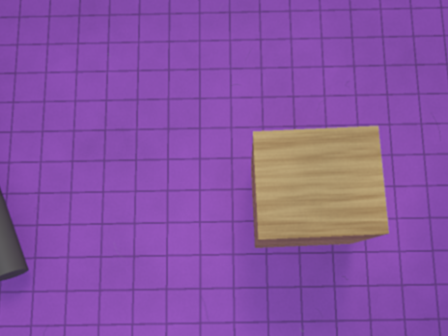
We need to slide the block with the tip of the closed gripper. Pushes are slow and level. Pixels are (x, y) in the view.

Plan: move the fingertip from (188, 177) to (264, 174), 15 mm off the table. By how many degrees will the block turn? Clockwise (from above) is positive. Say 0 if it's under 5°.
20
